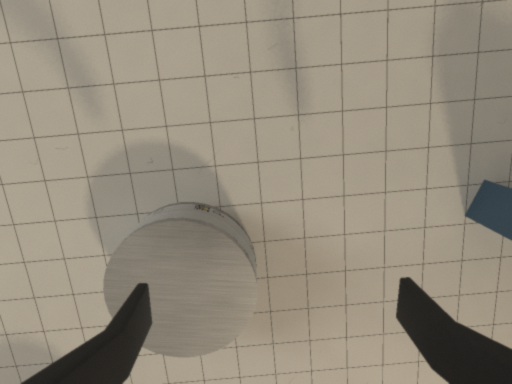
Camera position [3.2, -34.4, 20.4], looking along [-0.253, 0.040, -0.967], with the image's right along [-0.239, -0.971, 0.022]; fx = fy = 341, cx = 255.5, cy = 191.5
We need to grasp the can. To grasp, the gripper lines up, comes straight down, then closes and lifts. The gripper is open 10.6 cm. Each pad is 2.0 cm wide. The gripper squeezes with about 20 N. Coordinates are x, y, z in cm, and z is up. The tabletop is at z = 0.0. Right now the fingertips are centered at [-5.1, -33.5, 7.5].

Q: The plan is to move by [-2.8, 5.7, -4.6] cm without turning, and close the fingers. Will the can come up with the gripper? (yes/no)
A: yes
